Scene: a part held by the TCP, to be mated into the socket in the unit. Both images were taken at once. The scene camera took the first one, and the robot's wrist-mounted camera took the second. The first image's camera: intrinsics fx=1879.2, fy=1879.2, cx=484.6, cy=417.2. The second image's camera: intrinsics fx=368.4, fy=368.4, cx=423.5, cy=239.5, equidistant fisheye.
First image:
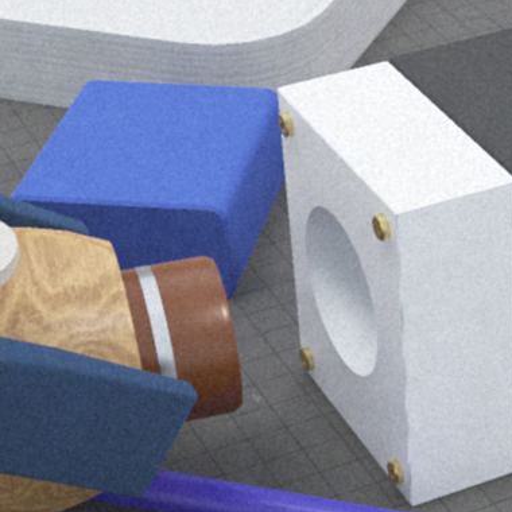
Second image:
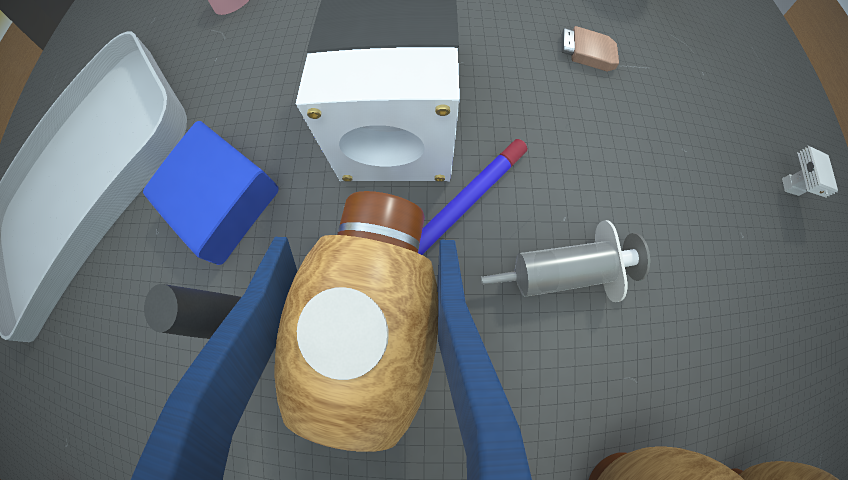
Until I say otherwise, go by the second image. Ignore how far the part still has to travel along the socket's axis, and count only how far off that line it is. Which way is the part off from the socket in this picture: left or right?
right
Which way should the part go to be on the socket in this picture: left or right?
left
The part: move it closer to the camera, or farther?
Farther
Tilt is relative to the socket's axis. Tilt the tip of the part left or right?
Left
